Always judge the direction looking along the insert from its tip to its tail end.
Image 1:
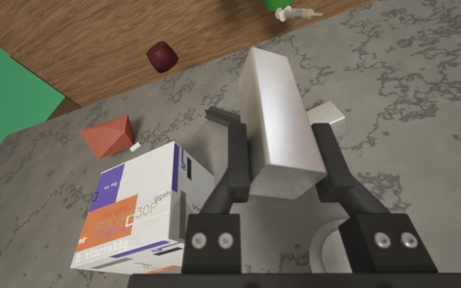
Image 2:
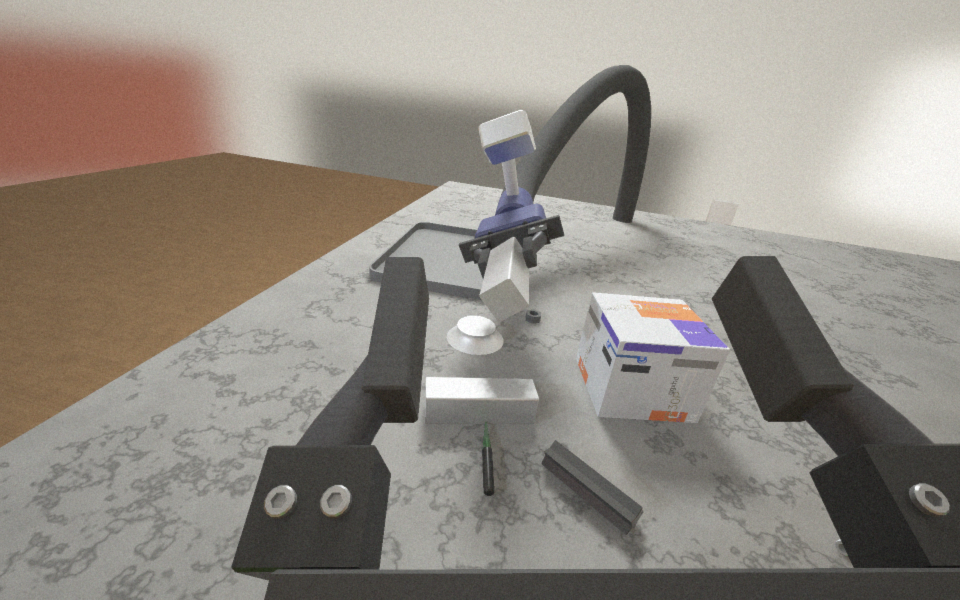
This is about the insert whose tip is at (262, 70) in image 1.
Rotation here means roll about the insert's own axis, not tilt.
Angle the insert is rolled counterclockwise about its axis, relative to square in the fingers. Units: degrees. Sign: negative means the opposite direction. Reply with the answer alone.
16.2

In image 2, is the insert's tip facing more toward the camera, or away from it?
toward

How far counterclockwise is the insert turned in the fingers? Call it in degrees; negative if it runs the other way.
16.2

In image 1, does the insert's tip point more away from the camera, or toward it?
away
